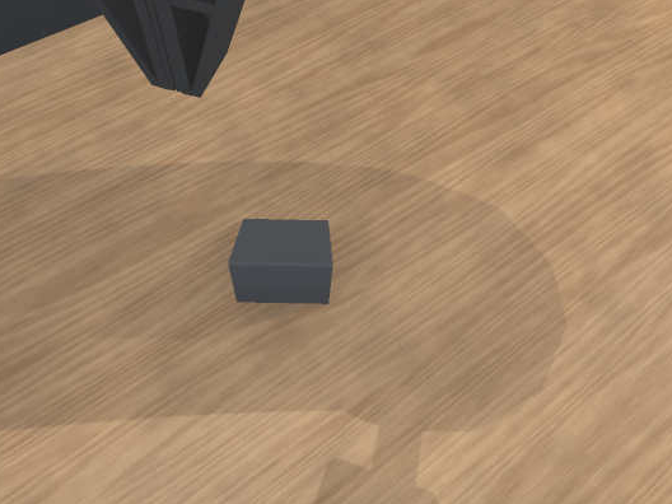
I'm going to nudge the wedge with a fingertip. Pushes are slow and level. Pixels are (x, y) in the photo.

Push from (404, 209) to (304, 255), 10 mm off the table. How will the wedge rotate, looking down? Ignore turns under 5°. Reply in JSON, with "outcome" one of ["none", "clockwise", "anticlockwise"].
{"outcome": "none"}
